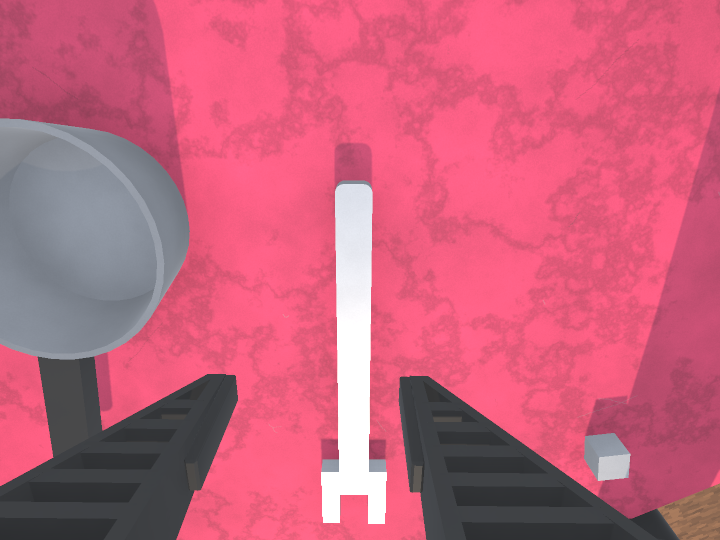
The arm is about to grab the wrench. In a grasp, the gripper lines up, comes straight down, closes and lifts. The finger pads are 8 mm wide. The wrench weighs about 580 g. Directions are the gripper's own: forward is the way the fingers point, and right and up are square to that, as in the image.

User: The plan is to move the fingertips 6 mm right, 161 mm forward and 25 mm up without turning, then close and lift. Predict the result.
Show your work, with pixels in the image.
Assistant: Open fingertips: [317, 179] and [388, 180]
Their height above the table: 8 mm
Way in: clear.
The fingers overlap it by 4 mm from their tips.
They meet a corner or a slope.
That's too steep for friction to hold.
Answer: It slips out as the fingers close.

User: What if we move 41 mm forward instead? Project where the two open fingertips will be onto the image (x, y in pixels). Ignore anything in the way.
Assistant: [268, 315] and [389, 316]

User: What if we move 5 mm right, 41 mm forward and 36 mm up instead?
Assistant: [279, 208] and [410, 209]

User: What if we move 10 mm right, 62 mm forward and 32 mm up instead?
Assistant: [302, 207] and [416, 208]
